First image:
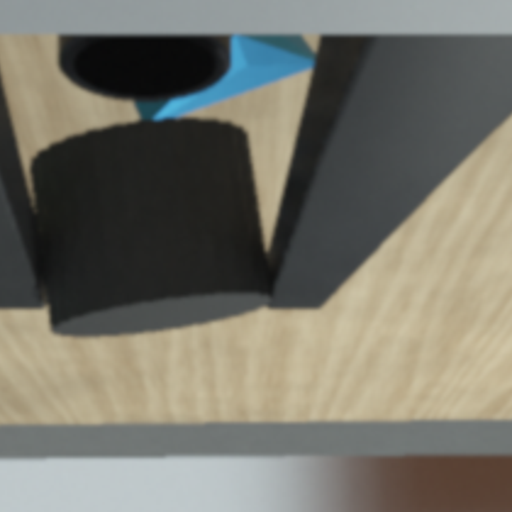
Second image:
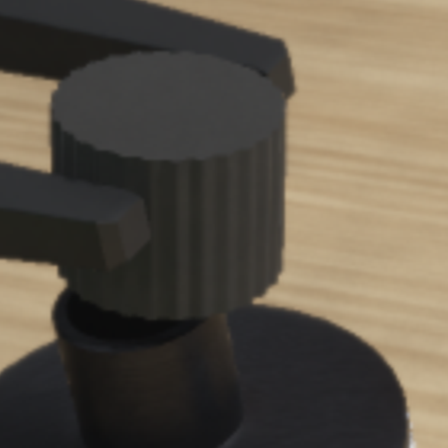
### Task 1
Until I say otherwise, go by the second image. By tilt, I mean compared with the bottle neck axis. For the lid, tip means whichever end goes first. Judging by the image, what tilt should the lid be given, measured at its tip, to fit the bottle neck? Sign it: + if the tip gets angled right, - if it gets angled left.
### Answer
11°
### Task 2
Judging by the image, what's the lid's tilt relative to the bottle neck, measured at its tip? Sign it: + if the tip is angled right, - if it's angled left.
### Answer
-11°
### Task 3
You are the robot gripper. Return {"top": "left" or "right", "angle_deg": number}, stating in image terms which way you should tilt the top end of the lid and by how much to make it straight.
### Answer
{"top": "left", "angle_deg": 11}
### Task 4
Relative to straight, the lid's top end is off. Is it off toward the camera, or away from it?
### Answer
away
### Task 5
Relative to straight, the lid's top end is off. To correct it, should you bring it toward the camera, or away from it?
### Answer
toward
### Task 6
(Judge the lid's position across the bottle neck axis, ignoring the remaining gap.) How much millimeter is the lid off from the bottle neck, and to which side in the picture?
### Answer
5.2 mm to the right
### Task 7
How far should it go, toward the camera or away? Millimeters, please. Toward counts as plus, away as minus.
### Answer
-5.3 mm
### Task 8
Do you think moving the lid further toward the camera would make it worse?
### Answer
Yes
